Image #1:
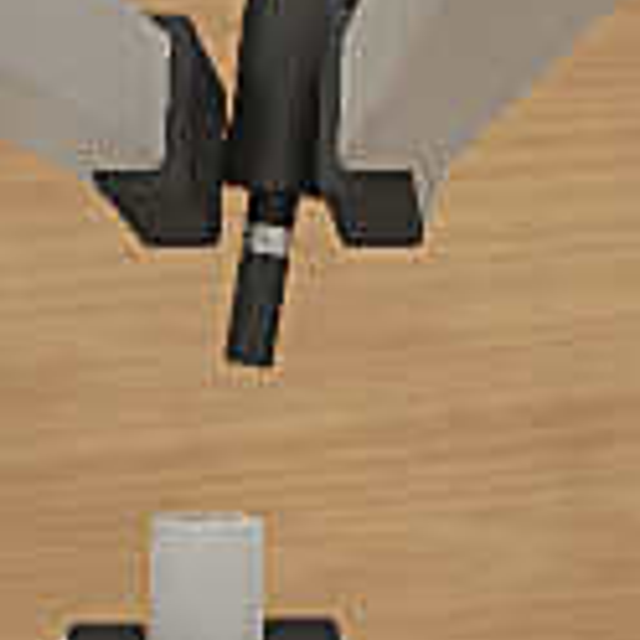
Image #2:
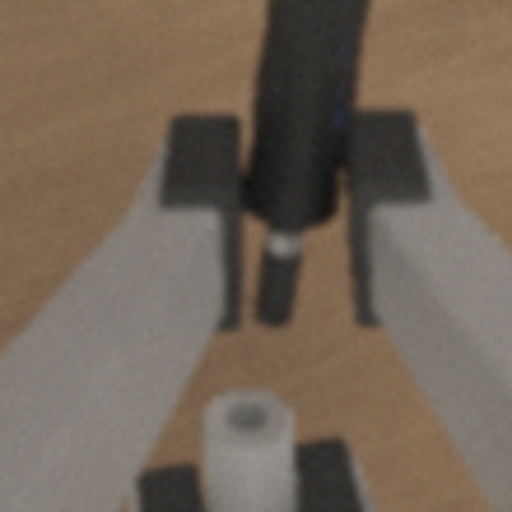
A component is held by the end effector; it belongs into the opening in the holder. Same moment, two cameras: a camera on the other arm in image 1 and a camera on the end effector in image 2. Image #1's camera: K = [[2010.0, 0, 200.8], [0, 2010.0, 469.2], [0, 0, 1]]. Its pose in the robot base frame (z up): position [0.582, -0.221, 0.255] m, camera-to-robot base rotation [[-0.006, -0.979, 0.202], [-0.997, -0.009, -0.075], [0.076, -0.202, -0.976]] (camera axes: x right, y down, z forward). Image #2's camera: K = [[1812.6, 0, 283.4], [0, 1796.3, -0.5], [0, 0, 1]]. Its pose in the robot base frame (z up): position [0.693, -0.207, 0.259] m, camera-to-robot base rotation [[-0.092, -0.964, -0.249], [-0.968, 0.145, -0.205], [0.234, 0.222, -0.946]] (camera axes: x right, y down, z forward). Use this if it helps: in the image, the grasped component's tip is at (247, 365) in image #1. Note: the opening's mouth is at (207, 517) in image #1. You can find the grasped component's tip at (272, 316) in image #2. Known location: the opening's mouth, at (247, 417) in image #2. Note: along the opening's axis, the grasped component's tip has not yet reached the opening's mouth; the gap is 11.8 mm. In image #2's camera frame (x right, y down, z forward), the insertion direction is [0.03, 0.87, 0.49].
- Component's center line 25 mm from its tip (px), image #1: (298, 42)
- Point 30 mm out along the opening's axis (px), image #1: (213, 128)
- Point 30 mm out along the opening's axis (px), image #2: (235, 164)
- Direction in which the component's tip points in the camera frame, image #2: [-0.11, 0.86, 0.49]
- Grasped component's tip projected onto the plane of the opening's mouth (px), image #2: (276, 410)
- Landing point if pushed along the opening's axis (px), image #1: (245, 517)
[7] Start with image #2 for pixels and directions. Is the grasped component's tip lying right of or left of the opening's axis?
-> Right
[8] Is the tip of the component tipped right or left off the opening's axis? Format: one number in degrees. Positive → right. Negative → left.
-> -8
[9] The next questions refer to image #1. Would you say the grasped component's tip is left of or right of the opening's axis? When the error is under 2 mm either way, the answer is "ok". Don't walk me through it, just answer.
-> Right
